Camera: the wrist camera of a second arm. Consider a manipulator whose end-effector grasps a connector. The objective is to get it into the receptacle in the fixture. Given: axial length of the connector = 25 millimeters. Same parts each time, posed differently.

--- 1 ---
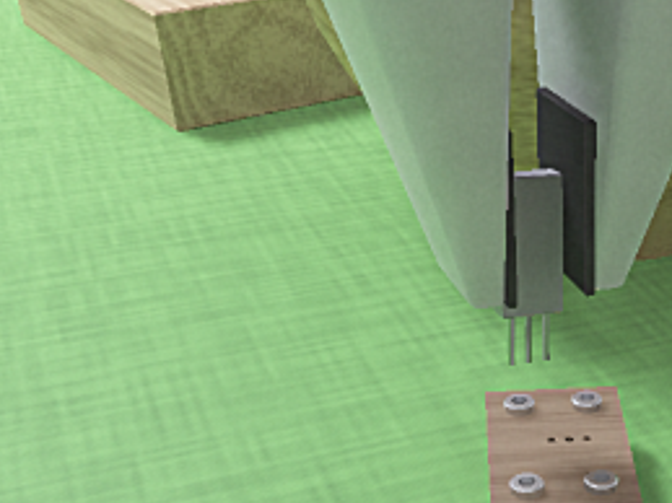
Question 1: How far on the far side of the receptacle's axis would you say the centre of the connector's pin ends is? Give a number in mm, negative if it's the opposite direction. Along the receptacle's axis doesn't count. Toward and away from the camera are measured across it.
2
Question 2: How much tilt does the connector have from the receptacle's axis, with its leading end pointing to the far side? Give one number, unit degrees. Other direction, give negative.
-8
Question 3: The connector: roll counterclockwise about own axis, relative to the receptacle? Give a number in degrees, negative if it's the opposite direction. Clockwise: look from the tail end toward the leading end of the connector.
18
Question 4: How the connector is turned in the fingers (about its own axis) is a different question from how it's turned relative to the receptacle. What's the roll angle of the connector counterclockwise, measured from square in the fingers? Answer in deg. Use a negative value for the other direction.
2
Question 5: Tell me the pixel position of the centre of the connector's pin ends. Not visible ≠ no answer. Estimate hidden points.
x=528, y=362
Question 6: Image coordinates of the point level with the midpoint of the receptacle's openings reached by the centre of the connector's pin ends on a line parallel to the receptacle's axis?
x=530, y=431

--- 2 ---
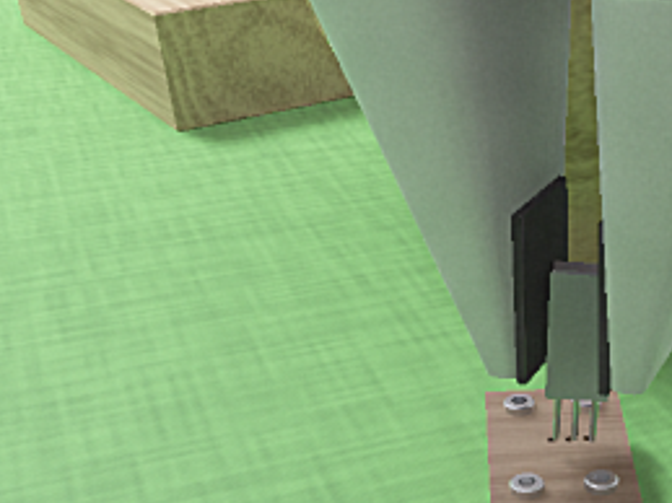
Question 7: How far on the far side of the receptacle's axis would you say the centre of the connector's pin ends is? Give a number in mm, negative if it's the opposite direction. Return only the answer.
-4
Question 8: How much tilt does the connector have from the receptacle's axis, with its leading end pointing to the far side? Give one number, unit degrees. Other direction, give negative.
0
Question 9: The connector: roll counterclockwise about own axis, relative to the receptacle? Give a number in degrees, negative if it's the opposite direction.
-6
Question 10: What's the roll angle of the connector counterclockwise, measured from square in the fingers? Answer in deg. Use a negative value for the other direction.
17
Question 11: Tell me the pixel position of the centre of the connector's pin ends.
x=574, y=439
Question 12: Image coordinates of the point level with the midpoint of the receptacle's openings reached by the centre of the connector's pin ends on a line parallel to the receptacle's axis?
x=574, y=453
